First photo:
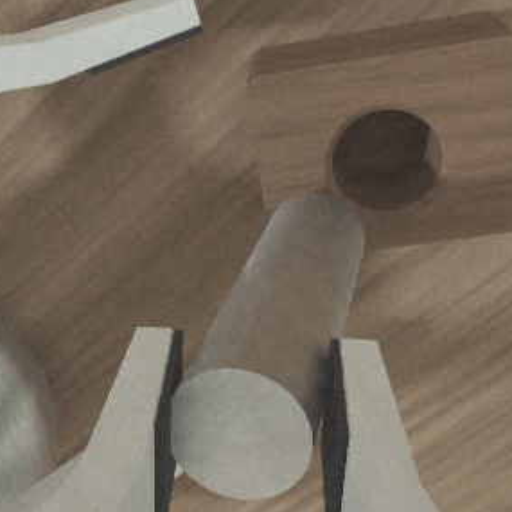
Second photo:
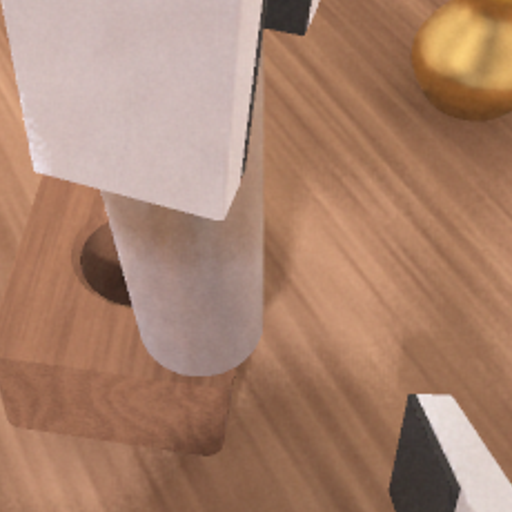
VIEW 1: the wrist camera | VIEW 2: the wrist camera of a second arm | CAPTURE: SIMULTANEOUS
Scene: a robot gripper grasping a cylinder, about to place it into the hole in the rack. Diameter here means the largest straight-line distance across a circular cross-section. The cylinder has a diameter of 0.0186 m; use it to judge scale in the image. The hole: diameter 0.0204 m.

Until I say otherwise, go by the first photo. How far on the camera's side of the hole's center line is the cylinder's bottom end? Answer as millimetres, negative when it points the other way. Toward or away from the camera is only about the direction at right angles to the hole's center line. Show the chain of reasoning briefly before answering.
The first photo: tip at (315, 239), hole at (387, 164)
The second photo: tip at (200, 319), hole at (141, 252)
Let g be the gap along the axis, d the offset away from the first photo's camera, and s the offset to the right in the first photo
s ≈ -15.6 mm
In the first photo it looks 9.7 mm out along the axis: 0.36 g + 0.92 d + 0.11 s = 9.7
In the second photo it looks -10.0 mm out along the axis: 0.65 g - 0.09 d + 0.75 s = -10.0
Solving: g = 4.1 mm, d = 10.8 mm
Answer: -10.8

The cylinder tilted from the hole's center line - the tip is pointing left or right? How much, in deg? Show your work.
Tip at (315, 239)
50 mm back along its center line: (266, 363)
If it were straight, that would be at (326, 389)
The difference has a component of 54.2 px left
At about 7.1 px/mm, that's 54.2 / 7.1 = 7.6 mm
Its back end leans asin(7.6 / 50) = 9° that way, so its tip points right
Answer: Right, 9°

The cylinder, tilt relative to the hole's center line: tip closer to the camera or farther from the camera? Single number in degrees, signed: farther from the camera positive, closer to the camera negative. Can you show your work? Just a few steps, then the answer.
Tip at (315, 239)
50 mm back along its center line: (266, 363)
If it were straight, that would be at (326, 389)
The difference has a component of 31.6 px closer to the camera
At about 6.03 px/mm, that's 31.6 / 6.03 = 5.2 mm
Its back end leans asin(5.2 / 50) = 6° that way, so its tip points farther from the camera
Answer: 6

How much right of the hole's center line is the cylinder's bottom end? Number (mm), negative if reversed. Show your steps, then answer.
Tip at (315, 239), hole at (387, 164)
Gap along the axis ≈ 4.2 mm
Pushed straight in, it lands at (314, 230)
Its miss has a component of 82.9 px left
Scale that way ≈ 5.32 px/mm
Offset = 82.9 / 5.32 = 15.6 mm
Answer: -15.6
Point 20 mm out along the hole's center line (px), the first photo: (399, 206)
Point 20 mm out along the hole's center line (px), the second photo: (141, 164)
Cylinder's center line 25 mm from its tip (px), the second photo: (187, 225)
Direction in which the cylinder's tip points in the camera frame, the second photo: [0.16, 0.49, 0.86]
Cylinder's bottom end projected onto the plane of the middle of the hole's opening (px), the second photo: (199, 335)

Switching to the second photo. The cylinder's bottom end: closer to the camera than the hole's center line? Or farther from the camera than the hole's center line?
Closer

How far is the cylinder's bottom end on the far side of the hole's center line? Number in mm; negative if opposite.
-16.3
